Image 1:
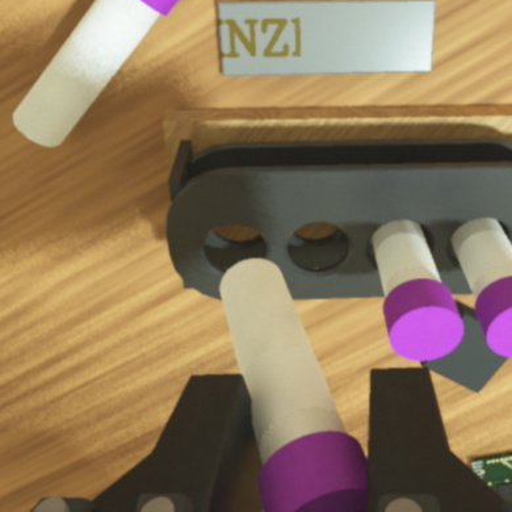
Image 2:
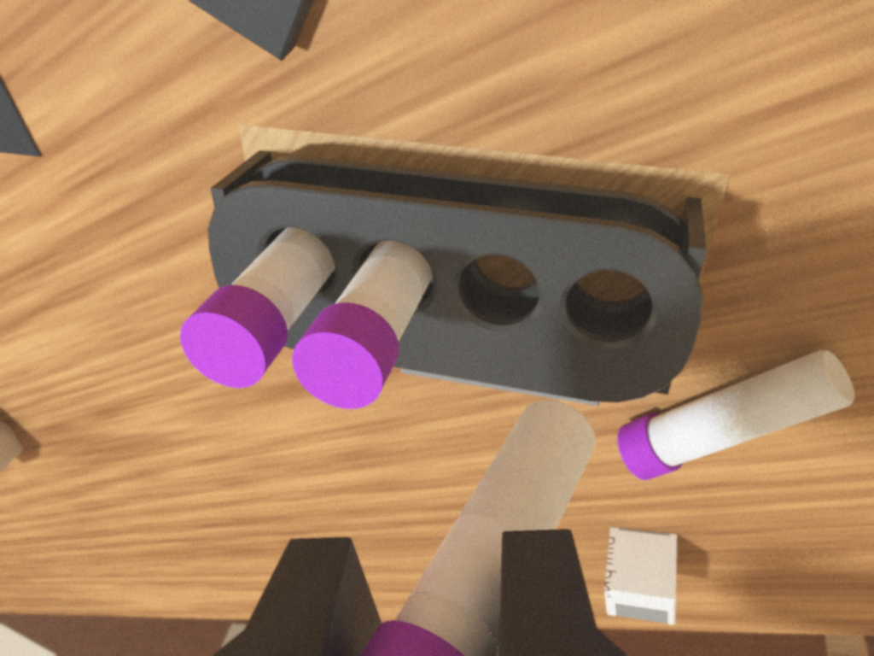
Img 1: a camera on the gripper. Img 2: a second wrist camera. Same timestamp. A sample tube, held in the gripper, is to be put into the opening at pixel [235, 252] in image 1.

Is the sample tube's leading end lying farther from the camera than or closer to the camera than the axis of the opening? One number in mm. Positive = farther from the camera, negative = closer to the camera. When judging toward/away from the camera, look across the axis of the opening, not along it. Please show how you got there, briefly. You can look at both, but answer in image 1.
Image 1: tip at (250, 282), opening at (235, 252)
Image 2: tip at (559, 427), opening at (607, 309)
Let g be the gap along the axis, d the offset away from image 1's camera, and s the offset to the right in image 1
s ≈ 4.3 mm
In image 1 it looks 6.3 mm out along the axis: 0.61 g + 0.79 d - 0.02 s = 6.3
In image 2 it looks 21.9 mm out along the axis: 0.54 g - 0.83 d - 0.14 s = 21.9
Solving: g = 24.7 mm, d = -11.0 mm
Answer: -11.0
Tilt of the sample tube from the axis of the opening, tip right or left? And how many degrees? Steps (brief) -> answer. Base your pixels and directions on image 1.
Tip at (250, 282)
50 mm back along its center line: (315, 481)
If it were straight, that would be at (239, 503)
The difference has a component of 74.6 px right
At about 6.71 px/mm, that's 74.6 / 6.71 = 11.1 mm
Its rear end leans asin(11.1 / 50) = 13° that way, so its tip points left
Answer: 13 degrees left
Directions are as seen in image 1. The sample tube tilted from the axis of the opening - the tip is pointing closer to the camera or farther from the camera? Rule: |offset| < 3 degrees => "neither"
farther
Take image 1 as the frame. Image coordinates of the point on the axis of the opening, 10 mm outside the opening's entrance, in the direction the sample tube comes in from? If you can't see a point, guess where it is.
(233, 276)
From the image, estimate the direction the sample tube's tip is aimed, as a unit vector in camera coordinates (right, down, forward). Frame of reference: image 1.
[-0.29, -0.47, 0.83]
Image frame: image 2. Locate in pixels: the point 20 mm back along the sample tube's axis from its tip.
(515, 508)
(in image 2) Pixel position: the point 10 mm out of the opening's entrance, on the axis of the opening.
(604, 339)
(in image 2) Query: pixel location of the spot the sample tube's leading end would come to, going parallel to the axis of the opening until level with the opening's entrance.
(573, 347)
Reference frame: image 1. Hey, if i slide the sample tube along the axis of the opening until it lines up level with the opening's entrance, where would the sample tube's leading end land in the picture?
(254, 219)
